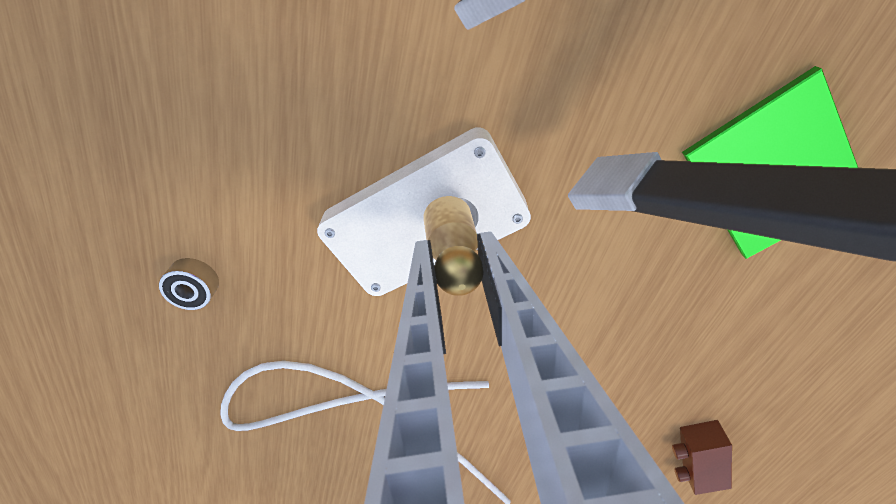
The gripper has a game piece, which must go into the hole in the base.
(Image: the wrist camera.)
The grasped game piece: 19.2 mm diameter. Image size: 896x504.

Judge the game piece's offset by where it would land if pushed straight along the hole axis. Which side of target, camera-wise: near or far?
Near.

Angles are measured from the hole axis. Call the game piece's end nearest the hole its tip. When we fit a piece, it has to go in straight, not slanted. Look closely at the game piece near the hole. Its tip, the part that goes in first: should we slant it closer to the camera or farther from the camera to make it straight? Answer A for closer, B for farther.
B

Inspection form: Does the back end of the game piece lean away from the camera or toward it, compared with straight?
The back end leans 3.7° away from the camera.

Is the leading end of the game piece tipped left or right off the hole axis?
Left

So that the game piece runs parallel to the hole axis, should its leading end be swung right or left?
Right
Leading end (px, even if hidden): [447, 216]
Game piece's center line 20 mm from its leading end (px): [453, 245]
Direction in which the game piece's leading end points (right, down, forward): [-0.12, -0.60, 0.79]
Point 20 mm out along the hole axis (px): [456, 244]
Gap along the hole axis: 0.61 cm
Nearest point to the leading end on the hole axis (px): [455, 225]
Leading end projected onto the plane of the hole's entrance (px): [446, 208]
